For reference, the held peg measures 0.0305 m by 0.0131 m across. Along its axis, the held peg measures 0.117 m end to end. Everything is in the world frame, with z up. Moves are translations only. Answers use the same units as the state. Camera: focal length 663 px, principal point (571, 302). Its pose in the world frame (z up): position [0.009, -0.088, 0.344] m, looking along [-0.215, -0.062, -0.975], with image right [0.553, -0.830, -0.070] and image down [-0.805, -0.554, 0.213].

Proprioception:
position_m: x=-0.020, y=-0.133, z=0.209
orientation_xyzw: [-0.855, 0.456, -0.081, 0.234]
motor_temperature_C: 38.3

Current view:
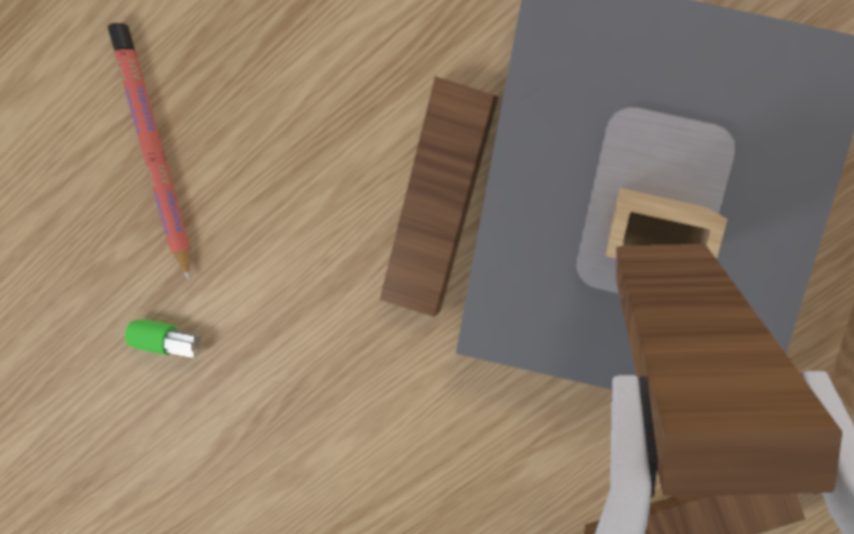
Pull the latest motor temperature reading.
38.3 C
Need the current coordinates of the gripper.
x=-0.020, y=-0.133, z=0.209
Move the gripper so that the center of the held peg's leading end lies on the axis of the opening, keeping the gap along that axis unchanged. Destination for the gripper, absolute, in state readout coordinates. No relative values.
x=-0.014, y=-0.133, z=0.209
